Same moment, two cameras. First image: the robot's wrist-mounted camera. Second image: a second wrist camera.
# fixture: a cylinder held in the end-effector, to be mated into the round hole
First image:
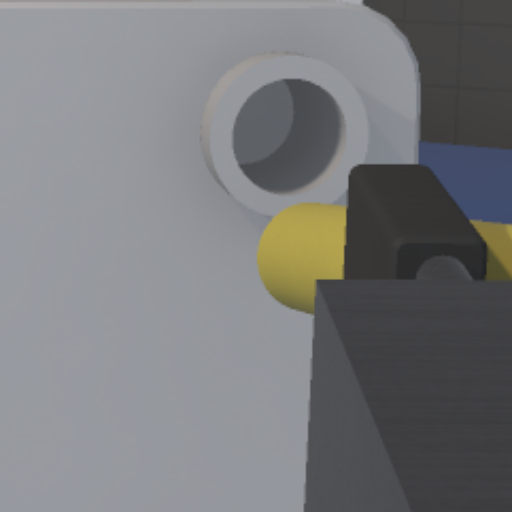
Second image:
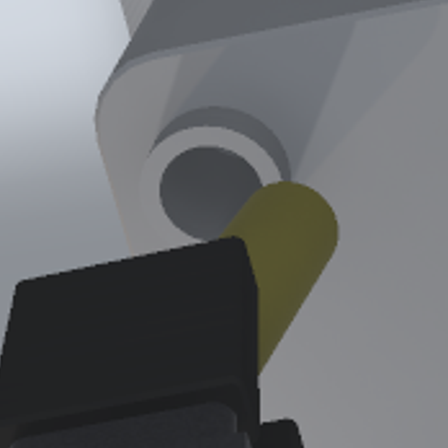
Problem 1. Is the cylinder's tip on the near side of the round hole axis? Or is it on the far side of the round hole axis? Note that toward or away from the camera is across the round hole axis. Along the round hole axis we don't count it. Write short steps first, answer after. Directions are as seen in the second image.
The second image: tip at (289, 229), round hole at (211, 194)
The first image: tip at (308, 256), round hole at (289, 137)
Let g be the gap along the axis, d the offset away from the second image's camera, and s the offset to the right in the second image
s ≈ 11.9 mm
In the second image it looks 0.7 mm out along the axis: 0.46 g + 0.89 d - 0.05 s = 0.7
In the first image it looks 9.2 mm out along the axis: 0.26 g - 0.97 d - 0.02 s = 9.2
Solving: g = 14.3 mm, d = -5.9 mm
Answer: near side
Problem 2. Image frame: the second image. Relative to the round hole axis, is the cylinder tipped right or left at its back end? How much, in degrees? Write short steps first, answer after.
Tip at (289, 229)
10 mm back along its center line: (269, 256)
If it were straight, that would be at (280, 263)
The difference has a component of 12.1 px left
At about 7.71 px/mm, that's 12.1 / 7.71 = 1.6 mm
Its back end leans asin(1.6 / 10) = 9° that way, so its tip points right
Answer: 9 deg left
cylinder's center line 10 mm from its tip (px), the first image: (338, 262)
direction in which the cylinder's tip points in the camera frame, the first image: [-0.23, -0.07, 0.97]
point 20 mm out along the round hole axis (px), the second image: (187, 259)
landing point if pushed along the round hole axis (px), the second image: (300, 183)
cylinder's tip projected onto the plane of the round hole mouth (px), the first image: (283, 236)
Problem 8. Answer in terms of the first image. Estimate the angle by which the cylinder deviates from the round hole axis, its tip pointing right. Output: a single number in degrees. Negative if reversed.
-7
